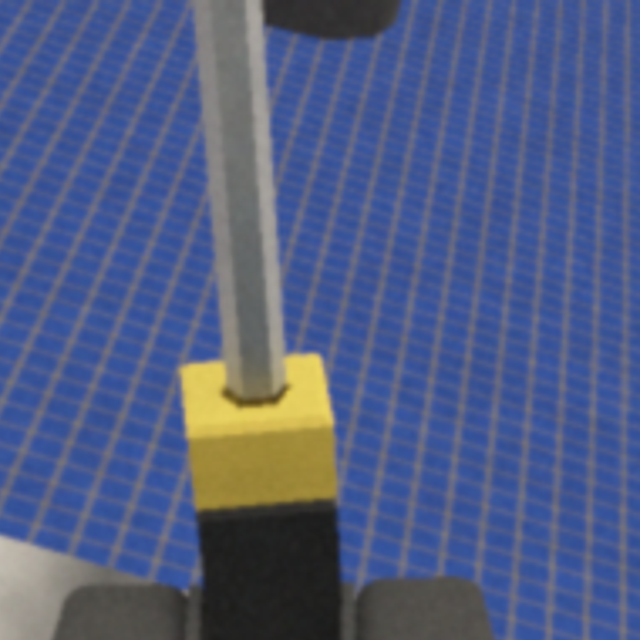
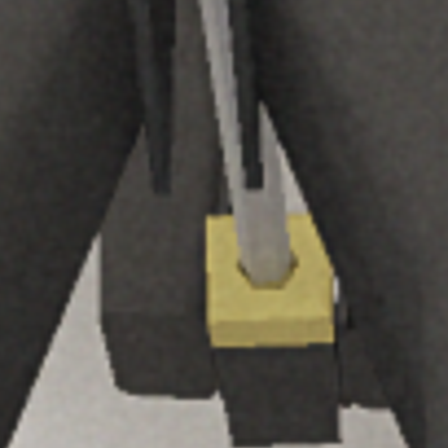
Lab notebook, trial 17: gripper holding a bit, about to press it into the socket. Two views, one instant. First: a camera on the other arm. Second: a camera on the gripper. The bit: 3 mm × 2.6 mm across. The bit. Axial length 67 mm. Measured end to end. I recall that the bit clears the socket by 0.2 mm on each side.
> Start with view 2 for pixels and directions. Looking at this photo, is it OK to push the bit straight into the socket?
Yes. It's lined up and straight, so push it straight in.
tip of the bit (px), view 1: (256,386)
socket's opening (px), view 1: (255,389)
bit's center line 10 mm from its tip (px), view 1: (242,202)
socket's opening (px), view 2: (268,263)
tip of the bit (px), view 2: (266,262)
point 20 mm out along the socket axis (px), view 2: (249,119)
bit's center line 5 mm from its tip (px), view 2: (262,229)
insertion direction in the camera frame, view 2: [0.01, 0.46, 0.89]
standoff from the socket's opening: 0.2 mm
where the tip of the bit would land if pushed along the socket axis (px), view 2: (266,263)
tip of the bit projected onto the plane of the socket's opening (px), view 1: (256,389)
